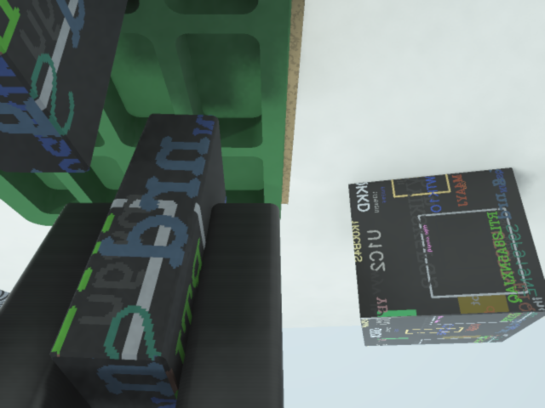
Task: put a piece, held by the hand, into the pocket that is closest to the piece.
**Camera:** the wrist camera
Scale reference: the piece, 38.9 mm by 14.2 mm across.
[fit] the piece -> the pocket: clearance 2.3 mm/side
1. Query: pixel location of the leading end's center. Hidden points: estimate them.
[194, 184]

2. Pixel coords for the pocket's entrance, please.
[225, 100]

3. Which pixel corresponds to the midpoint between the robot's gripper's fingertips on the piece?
[177, 238]

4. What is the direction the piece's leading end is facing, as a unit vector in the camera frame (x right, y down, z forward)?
[0.04, -0.71, 0.70]

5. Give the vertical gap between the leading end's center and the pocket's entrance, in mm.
25 mm

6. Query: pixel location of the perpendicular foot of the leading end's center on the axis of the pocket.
[219, 185]

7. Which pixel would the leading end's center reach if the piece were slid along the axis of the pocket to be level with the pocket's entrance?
[202, 99]

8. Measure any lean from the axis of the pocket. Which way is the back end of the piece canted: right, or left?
It's canted left.

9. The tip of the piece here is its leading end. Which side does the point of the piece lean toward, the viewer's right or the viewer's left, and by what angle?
The viewer's right, 5°

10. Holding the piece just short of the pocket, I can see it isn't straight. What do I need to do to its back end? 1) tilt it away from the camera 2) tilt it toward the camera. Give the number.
1

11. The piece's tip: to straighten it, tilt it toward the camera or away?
Toward, by 17°.

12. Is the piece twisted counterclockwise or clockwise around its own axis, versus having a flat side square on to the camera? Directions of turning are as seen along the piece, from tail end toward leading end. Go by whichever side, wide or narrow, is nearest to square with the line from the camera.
Counterclockwise
